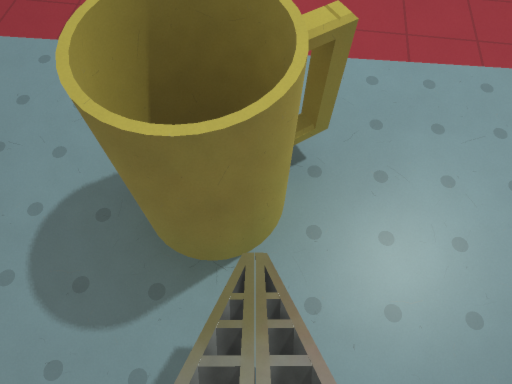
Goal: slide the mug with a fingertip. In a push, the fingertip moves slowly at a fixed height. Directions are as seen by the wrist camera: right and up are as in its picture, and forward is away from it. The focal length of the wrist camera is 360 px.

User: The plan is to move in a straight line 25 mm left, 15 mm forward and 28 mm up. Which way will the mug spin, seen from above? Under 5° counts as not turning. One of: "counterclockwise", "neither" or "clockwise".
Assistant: clockwise

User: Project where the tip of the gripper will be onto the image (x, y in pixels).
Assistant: (183, 180)

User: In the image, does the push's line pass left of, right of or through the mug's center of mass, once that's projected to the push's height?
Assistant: Left of it
